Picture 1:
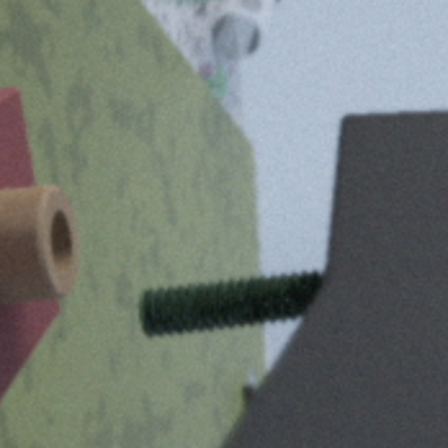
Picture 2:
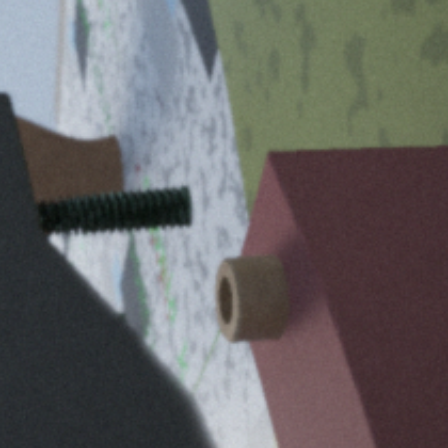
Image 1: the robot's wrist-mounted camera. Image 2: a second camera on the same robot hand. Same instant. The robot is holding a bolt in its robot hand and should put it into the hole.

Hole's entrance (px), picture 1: (61, 242)
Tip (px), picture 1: (145, 313)
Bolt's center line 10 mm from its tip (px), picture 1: (247, 301)
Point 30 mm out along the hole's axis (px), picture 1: (403, 217)
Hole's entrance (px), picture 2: (225, 300)
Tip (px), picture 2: (188, 206)
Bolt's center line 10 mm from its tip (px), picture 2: (101, 213)
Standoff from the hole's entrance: 4.8 mm
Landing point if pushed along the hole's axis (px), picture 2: (229, 204)
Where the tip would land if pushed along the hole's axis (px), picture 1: (97, 316)
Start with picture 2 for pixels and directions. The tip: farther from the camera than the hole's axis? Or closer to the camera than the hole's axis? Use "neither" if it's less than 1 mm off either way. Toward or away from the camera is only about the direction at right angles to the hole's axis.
Closer
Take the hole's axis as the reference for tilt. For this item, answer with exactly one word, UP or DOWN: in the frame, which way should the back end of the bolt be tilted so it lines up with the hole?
UP
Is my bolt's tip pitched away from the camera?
No.
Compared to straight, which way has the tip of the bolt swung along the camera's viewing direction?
Toward the camera
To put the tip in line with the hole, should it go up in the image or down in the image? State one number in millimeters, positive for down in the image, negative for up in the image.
+11.0
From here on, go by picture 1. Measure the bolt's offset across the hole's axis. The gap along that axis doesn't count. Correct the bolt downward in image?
No
